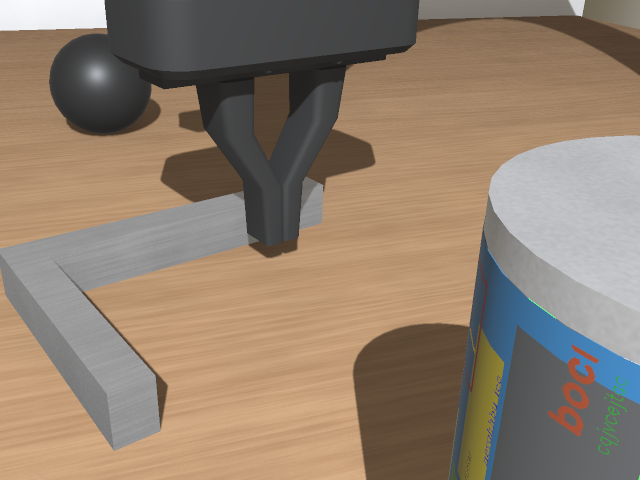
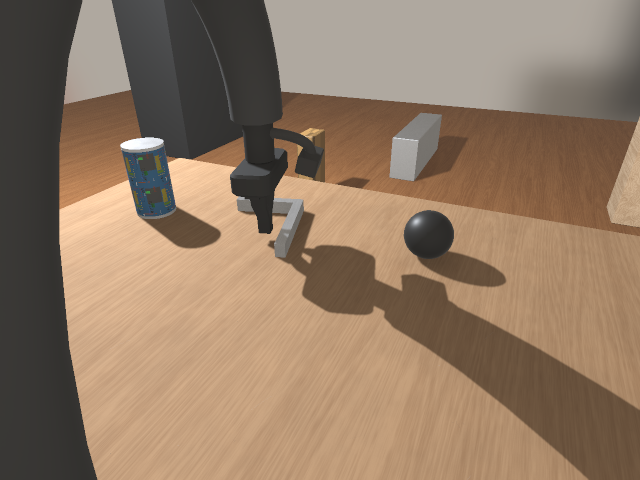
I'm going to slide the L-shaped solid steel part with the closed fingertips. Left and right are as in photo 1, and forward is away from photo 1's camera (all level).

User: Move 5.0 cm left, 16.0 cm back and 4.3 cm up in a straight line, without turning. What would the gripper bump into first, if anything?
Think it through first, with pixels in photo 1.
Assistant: Path of the gripper's tip: (272, 234) to (10, 354)
Height above the table: 1.5 cm to 5.8 cm
Nothing is in the way.
Answer: Nothing
